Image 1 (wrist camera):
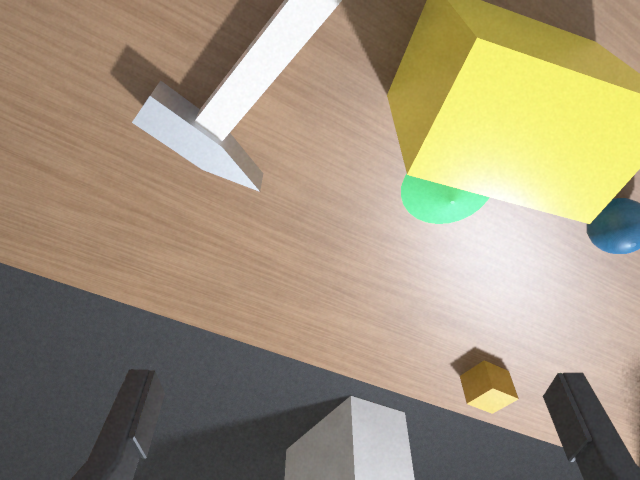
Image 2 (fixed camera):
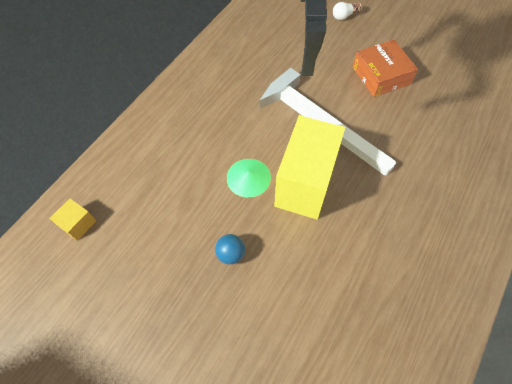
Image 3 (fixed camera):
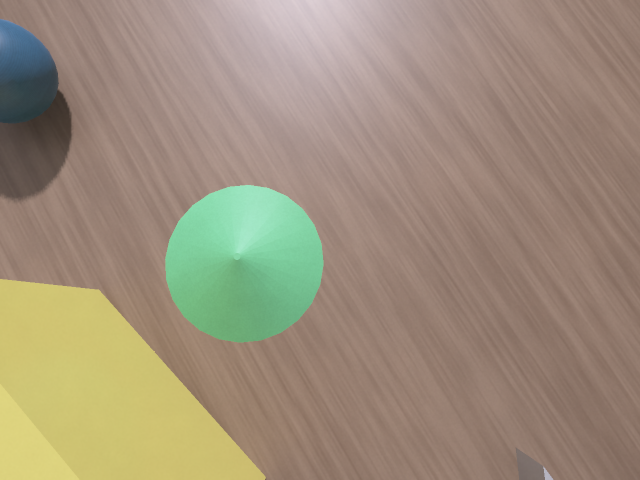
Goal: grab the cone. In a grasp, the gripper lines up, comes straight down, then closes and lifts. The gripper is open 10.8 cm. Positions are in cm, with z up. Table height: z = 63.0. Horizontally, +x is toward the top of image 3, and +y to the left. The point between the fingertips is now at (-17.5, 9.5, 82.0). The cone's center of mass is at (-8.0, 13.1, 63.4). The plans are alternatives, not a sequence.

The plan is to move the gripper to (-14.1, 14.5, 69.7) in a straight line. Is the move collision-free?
No.

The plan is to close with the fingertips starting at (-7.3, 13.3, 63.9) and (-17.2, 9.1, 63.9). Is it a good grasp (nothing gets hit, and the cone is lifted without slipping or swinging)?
No.

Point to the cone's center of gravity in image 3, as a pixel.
(242, 260)

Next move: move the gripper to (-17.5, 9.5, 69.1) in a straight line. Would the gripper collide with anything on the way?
Yes.

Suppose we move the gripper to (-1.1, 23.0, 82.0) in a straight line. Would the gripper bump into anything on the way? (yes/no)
no

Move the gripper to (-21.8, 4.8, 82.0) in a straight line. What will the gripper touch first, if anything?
Nothing

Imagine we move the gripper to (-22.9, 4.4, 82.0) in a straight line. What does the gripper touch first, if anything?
Nothing
